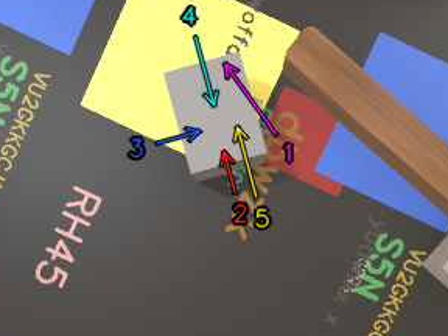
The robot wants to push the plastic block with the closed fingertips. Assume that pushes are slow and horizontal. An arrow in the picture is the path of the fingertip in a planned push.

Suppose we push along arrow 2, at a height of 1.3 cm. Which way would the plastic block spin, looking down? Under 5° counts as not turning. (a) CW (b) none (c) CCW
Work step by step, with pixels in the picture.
The push goes from (235, 192) to (224, 152).
In the picture, it goes mostly up.
The center of mass is at (216, 121).
The push's line passes through the center of mass.
Pushing up, through the center of mass, slides it with almost no turn.
Answer: b
